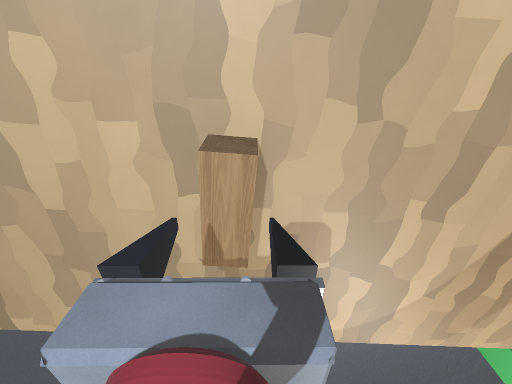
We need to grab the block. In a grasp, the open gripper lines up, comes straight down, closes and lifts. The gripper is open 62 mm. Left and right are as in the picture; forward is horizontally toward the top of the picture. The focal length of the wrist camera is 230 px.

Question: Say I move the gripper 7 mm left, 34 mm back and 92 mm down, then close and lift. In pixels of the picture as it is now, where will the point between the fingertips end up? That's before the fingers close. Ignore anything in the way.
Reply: [228, 197]

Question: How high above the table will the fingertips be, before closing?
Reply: 14 mm

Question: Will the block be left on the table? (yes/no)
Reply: no

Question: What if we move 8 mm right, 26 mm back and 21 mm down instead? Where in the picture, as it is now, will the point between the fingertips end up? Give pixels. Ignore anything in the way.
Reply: [237, 232]

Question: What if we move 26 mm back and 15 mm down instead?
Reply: [227, 237]
